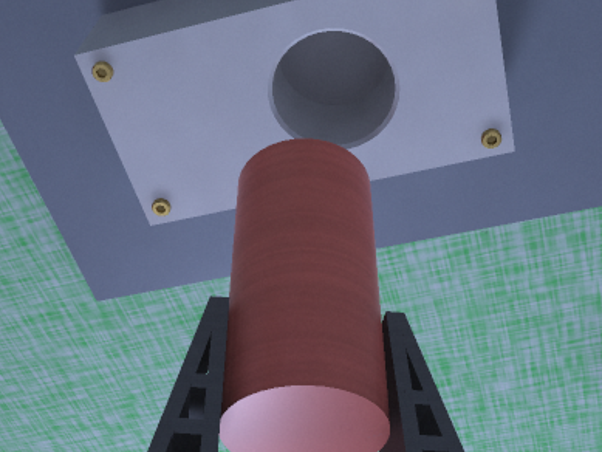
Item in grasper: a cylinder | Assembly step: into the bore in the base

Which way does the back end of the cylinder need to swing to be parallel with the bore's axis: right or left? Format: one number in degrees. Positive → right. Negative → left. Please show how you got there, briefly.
Tip at [304, 189]
50 mm back along its center line: [304, 384]
If it were straight, that would be at [292, 346]
The difference has a component of 12.8 px right
At about 5.81 px/mm, that's 12.8 / 5.81 = 2.2 mm
Its back end leans asin(2.2 / 50) = 3° that way, so its tip points left
So: -3
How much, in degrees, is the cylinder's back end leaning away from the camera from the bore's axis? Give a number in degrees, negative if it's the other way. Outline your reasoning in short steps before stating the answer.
If it were straight, the cylinder would be seen about 32° from end-on
It's seen about 43° from end-on
Its back end leans 43 - 32 = 11° away from the camera, so its tip points towards the camera
So: 11
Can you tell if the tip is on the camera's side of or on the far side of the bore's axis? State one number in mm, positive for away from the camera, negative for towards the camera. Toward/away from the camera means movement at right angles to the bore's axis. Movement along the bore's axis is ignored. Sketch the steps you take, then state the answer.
Tip at [304, 189], bore at [333, 92]
Gap along the axis ≈ 36.4 mm
Pushed straight in, it lands at [309, 114]
Its miss has a component of 23.5 px away from the camera
Scale that way ≈ 3.63 px/mm
Offset = 23.5 / 3.63 = 6.5 mm
So: 6.5
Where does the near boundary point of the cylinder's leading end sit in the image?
[306, 138]
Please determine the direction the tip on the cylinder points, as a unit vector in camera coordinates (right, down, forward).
[0.00, -0.74, 0.68]
